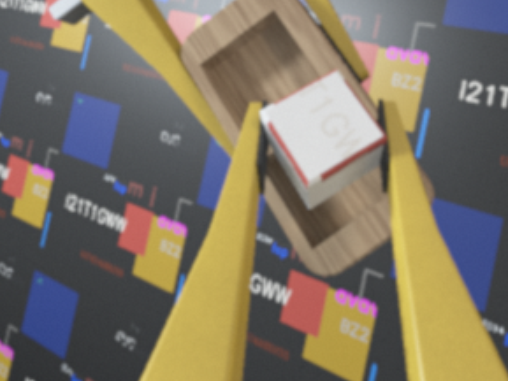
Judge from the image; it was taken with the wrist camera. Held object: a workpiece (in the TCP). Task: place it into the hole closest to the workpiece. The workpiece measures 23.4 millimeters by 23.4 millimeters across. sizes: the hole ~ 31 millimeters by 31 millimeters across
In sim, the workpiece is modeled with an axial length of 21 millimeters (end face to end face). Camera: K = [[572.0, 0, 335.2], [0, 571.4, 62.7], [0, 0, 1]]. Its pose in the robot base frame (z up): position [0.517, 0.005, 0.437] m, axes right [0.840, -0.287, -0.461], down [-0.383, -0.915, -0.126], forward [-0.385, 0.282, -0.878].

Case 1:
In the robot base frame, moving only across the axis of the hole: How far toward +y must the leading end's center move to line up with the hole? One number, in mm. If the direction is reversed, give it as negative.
-4.8

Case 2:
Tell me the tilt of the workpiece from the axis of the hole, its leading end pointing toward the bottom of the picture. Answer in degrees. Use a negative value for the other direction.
+16.5

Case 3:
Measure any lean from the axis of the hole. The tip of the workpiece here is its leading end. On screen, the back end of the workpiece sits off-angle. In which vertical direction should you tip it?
Down

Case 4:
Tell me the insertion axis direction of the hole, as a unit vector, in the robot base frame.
[-0.27, 0.00, -0.96]

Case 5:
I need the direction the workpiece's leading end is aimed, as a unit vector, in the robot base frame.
[-0.54, -0.21, -0.82]

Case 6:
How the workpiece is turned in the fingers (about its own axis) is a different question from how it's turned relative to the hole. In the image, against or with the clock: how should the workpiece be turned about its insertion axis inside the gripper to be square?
with the clock

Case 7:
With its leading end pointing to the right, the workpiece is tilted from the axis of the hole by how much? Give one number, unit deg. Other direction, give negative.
-13.1

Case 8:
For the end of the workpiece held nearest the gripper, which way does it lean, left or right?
right

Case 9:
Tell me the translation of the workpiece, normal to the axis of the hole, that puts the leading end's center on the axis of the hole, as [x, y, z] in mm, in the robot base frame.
[-3.5, -4.8, 1.0]

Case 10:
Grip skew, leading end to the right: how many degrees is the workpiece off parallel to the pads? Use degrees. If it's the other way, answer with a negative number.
0.0

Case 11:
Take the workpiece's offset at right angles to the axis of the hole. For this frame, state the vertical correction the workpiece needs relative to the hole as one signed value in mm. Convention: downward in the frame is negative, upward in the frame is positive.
-5.6 mm

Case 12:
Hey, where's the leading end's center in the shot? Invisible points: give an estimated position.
(323, 153)

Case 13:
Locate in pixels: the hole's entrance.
(325, 175)

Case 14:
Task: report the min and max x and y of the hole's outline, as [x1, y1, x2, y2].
[258, 104, 397, 250]

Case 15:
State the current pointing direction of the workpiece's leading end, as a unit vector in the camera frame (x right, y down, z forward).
[-0.02, 0.50, 0.87]

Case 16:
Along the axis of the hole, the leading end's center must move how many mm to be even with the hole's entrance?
Hard to tell from nearly end-on: about 2 to 20 mm. A side view would help.

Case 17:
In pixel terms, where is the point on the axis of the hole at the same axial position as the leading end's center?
(316, 173)

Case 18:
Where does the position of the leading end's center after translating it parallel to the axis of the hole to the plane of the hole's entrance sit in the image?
(332, 156)
